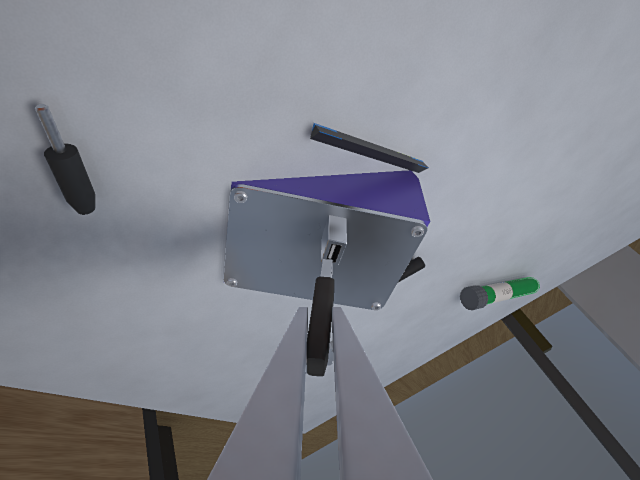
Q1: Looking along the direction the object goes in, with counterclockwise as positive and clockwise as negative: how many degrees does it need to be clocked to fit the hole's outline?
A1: -13°
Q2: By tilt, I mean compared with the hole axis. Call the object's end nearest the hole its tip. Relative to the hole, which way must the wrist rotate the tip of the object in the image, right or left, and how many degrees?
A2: Left, 4 degrees
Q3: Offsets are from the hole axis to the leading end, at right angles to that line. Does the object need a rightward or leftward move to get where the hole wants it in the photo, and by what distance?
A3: Rightward, 3 mm
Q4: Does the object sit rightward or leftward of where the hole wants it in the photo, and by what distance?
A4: Leftward, 3 mm
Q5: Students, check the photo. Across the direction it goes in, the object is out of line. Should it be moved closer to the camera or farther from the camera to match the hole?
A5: Farther
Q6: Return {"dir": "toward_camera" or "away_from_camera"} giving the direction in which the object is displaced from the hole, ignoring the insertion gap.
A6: {"dir": "toward_camera"}
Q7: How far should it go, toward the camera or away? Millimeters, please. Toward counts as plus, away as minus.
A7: -5 mm
